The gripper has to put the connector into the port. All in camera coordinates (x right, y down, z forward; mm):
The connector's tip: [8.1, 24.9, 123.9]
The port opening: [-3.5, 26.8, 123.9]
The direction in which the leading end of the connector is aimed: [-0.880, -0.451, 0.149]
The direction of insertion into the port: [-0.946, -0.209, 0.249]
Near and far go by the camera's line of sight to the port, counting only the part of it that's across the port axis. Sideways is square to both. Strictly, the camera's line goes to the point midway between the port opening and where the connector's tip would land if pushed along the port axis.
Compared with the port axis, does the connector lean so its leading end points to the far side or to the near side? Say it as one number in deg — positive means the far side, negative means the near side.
-8.3
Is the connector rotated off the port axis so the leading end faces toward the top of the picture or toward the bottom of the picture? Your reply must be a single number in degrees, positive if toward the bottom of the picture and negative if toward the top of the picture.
-13.1
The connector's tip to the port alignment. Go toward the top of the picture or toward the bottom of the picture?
Down
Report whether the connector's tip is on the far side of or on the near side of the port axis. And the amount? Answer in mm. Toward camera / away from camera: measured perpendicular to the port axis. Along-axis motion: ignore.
Far side, 2 mm
